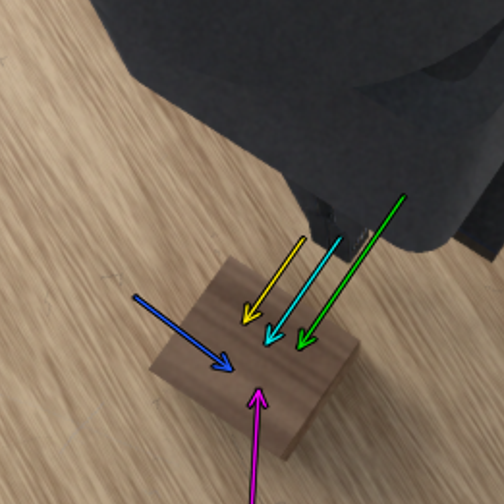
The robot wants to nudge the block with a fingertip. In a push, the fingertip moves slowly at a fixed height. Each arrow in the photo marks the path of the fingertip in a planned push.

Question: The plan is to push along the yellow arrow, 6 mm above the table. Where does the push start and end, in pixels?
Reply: From (303, 238) to (244, 321)

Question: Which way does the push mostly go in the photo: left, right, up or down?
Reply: down

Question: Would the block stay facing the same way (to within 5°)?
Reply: No.
